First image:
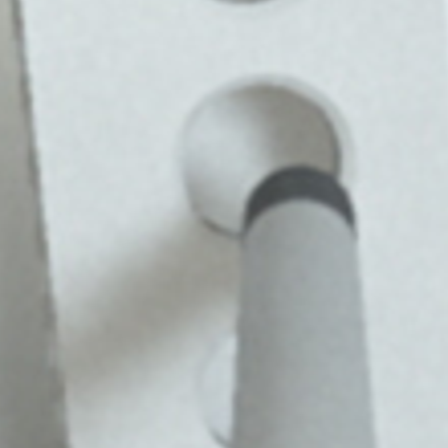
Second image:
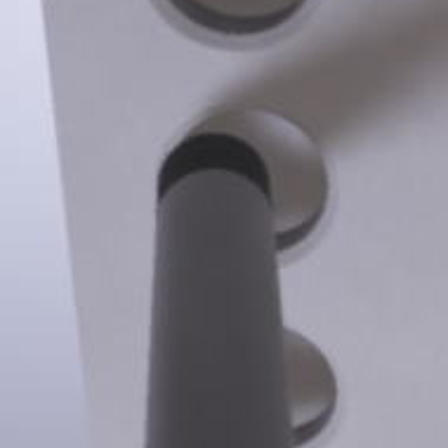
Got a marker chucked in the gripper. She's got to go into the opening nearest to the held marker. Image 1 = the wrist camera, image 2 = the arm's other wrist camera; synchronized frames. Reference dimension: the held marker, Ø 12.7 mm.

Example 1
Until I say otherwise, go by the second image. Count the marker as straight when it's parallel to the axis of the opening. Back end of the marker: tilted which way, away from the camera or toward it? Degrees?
Toward the camera, 9°
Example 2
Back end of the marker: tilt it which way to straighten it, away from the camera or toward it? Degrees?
Away from the camera, 9°
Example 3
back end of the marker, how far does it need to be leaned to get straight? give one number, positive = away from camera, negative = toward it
+9°
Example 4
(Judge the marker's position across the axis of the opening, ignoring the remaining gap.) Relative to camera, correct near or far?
Far
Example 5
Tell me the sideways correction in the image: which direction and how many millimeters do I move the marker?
Right, 3.8 mm
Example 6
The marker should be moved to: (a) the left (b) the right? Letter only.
b
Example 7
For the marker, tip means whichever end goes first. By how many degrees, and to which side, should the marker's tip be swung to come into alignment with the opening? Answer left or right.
7 degrees, right
